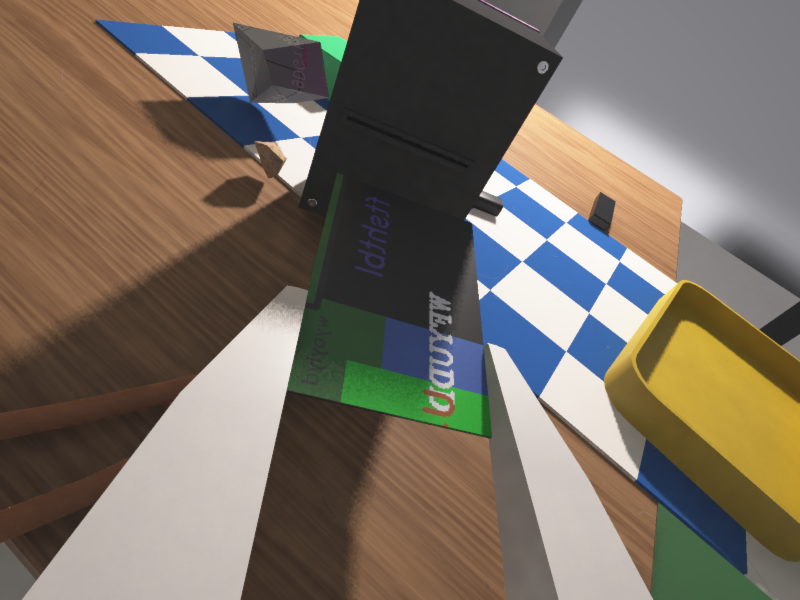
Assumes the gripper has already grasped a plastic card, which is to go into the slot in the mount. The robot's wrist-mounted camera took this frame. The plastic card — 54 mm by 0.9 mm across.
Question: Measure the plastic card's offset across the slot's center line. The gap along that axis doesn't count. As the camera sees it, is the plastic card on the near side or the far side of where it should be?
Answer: the far side
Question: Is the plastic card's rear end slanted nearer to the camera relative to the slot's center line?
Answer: no
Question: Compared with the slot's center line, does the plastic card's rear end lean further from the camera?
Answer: yes
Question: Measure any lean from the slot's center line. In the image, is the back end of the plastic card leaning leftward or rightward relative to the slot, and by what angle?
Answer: Leftward, 3°
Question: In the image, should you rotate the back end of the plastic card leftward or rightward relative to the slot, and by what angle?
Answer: Rightward, 3°
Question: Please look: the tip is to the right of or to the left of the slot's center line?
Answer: left
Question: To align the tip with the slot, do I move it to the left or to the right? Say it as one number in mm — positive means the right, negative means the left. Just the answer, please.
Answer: +1.7
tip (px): x=407, y=199
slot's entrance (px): x=410, y=143
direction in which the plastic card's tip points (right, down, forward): [0.05, -0.76, 0.65]
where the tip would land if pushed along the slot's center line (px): x=406, y=158
